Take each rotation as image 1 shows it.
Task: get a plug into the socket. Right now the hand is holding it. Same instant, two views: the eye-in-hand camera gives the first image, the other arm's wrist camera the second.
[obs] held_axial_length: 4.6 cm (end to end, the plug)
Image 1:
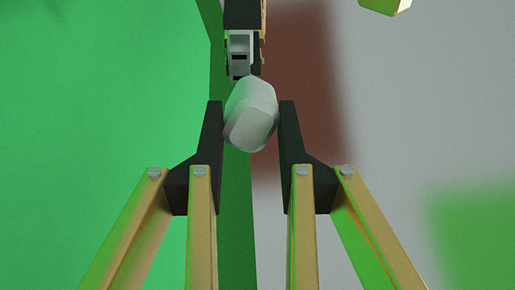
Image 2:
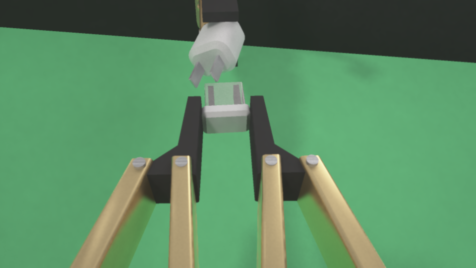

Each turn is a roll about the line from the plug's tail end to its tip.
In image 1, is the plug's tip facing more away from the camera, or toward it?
away
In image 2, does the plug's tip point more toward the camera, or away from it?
toward
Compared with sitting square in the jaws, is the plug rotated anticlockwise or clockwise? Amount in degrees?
28° clockwise
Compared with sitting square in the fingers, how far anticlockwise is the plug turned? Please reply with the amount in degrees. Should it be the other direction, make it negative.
-28
